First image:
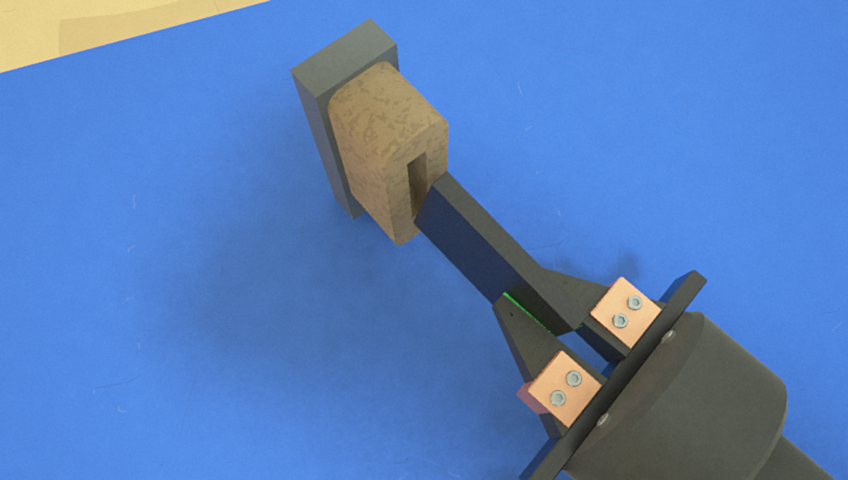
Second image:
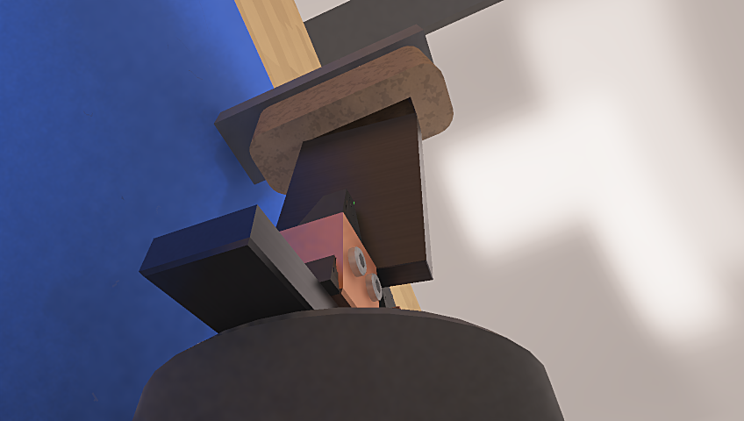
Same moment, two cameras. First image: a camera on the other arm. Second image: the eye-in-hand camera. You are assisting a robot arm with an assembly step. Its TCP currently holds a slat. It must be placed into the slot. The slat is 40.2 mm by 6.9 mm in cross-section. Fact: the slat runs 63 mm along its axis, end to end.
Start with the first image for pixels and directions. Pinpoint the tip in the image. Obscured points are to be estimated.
(428, 198)

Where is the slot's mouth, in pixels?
(418, 186)

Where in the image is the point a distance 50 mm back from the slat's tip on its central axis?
(531, 304)

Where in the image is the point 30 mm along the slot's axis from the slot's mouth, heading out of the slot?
(475, 248)

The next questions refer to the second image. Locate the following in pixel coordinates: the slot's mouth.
(359, 130)

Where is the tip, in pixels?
(360, 135)

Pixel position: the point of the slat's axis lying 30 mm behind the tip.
(353, 192)

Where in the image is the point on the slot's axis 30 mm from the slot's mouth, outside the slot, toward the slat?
(368, 169)

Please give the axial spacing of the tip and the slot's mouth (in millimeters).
5.8 mm

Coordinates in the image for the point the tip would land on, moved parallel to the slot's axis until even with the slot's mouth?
(359, 129)

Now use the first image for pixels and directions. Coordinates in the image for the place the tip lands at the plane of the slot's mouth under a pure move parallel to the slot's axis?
(417, 187)

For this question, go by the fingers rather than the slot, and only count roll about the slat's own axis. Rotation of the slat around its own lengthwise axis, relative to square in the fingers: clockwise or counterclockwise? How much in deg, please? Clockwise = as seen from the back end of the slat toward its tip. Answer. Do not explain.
Clockwise, 3°

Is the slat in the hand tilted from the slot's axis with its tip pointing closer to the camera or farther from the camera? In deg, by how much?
Closer, 13°

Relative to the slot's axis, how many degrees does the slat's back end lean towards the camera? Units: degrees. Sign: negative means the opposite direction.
-13

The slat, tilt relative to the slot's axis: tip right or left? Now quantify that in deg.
Left, 2°

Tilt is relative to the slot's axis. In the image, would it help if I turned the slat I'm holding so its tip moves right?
Yes

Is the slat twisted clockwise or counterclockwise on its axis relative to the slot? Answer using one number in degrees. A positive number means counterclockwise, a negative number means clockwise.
-4
